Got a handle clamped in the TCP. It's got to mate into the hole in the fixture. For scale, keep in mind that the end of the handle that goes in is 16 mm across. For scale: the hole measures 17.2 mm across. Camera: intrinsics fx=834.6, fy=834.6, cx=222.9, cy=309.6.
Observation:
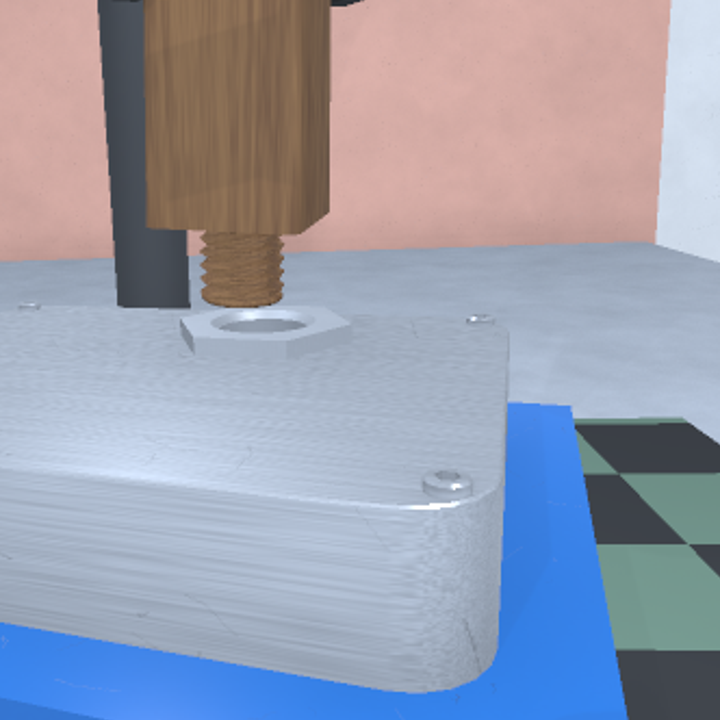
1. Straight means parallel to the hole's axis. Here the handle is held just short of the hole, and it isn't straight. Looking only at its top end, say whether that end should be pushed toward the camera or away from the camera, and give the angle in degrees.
Away from the camera, 4°

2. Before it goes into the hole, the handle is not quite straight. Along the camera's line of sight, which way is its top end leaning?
Toward the camera

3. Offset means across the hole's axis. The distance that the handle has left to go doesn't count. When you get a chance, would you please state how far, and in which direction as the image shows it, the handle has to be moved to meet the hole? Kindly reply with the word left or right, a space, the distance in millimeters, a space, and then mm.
right 4 mm

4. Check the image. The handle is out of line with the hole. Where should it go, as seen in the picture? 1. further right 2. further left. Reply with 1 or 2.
1

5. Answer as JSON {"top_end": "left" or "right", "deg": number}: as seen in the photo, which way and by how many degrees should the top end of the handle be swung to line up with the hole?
{"top_end": "left", "deg": 2}

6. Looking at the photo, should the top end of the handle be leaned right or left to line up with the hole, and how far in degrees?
Left, 2°
